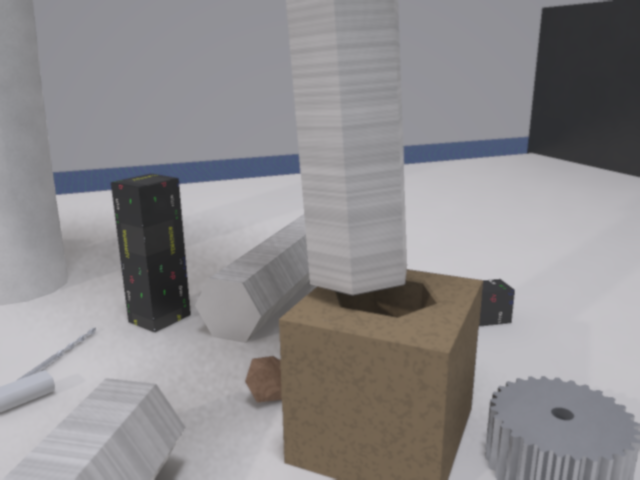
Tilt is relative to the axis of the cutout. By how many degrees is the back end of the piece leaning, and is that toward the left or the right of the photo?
4°, toward the left.

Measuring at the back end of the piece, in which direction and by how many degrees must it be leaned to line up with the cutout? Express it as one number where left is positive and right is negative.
-4°

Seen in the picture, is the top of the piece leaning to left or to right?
left

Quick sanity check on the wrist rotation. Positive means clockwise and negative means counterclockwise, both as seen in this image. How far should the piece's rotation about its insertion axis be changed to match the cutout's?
-17°

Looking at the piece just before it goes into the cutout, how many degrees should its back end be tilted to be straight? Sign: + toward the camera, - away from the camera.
+2°

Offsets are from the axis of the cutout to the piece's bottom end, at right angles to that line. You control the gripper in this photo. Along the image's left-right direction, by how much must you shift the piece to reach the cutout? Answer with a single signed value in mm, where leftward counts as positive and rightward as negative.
-9.7 mm
